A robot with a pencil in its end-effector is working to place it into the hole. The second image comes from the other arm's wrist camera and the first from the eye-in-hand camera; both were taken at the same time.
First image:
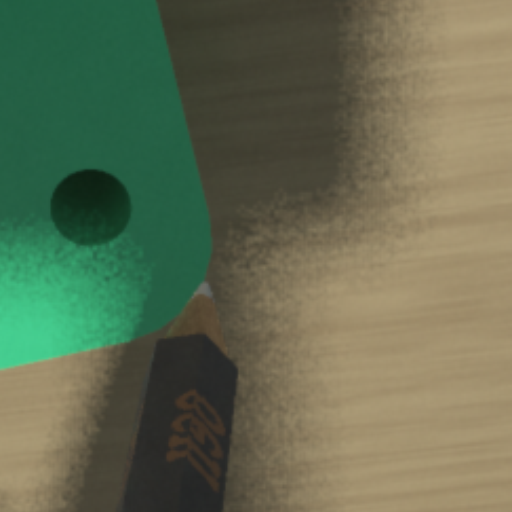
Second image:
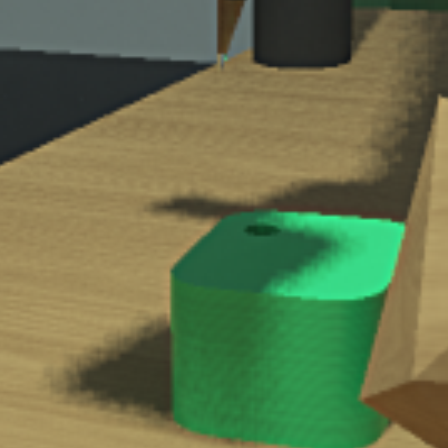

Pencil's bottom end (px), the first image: [204, 286]
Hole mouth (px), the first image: [90, 207]
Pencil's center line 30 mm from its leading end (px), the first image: [178, 451]
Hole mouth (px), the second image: [262, 229]
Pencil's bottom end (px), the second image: [219, 71]
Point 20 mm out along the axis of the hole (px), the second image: [262, 147]
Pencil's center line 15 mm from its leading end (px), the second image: [229, 6]
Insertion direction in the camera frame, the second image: [0.03, 0.95, 0.31]
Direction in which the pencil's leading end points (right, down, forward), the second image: [-0.12, 0.90, 0.41]
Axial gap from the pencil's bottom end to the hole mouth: 38 mm
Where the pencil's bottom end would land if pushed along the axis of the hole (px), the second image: [220, 234]
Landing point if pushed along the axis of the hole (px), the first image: [157, 137]
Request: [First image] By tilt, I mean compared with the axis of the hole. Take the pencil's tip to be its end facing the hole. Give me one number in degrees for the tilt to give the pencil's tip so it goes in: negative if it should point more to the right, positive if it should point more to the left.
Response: +11°
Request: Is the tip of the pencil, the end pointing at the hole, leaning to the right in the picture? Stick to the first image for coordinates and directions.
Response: Yes
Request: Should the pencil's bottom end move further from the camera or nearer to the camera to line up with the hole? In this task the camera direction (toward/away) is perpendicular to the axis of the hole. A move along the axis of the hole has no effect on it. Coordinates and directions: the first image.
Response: Further
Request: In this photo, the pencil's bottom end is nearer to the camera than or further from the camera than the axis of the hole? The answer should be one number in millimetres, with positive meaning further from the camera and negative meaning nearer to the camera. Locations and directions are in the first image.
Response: -6
